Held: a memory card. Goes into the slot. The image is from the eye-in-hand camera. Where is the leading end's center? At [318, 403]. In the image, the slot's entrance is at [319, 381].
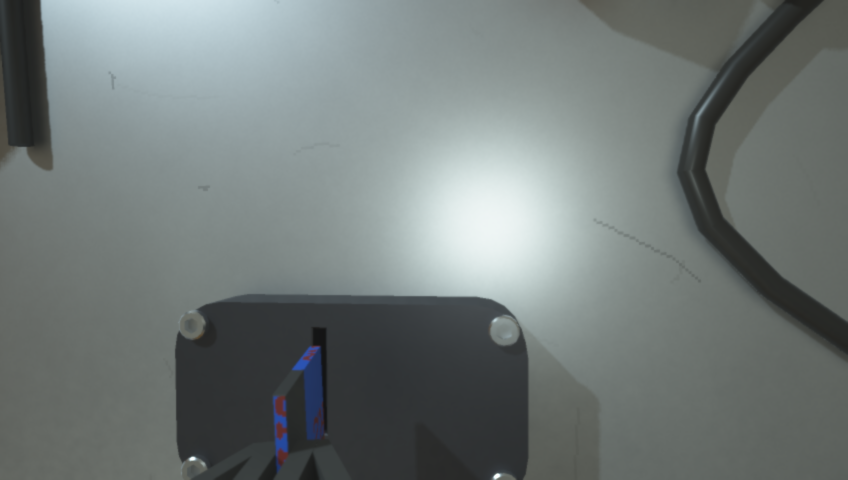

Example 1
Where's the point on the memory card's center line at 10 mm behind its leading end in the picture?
[309, 421]

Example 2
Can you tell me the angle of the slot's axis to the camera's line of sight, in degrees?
24

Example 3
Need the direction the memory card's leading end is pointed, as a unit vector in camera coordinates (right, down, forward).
[-0.03, -0.03, 1.00]

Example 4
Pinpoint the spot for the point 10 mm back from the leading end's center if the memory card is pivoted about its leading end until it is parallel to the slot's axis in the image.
[301, 421]

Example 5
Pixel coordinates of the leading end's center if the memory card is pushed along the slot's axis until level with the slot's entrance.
[339, 381]

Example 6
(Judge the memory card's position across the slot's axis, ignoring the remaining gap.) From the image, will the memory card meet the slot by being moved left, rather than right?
Yes

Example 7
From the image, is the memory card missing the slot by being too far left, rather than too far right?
No

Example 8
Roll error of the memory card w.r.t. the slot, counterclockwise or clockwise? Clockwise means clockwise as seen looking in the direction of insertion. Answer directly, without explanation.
counterclockwise

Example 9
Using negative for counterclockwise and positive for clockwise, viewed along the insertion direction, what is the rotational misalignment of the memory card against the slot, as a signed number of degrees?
-2°

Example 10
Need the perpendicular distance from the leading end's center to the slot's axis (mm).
4.9
